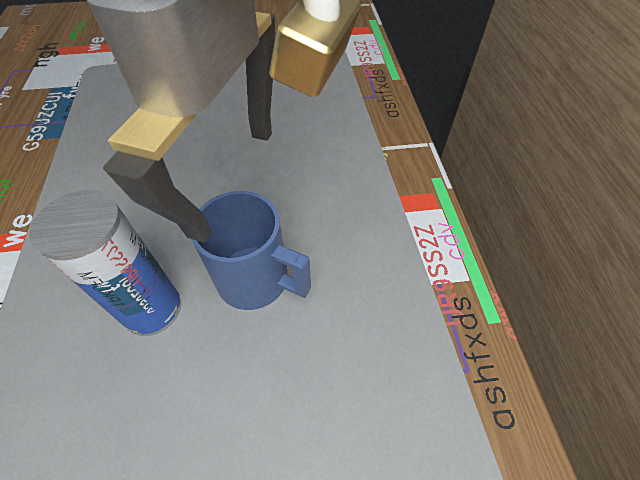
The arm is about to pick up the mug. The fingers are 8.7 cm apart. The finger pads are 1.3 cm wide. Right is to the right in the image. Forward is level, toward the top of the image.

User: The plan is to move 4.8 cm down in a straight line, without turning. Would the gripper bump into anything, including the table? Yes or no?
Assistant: No
